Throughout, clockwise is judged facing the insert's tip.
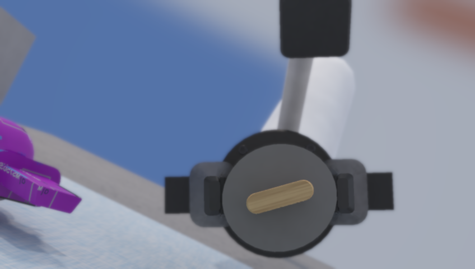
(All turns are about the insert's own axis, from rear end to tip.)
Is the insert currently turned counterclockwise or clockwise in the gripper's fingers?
Counterclockwise
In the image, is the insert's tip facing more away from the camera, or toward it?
Toward
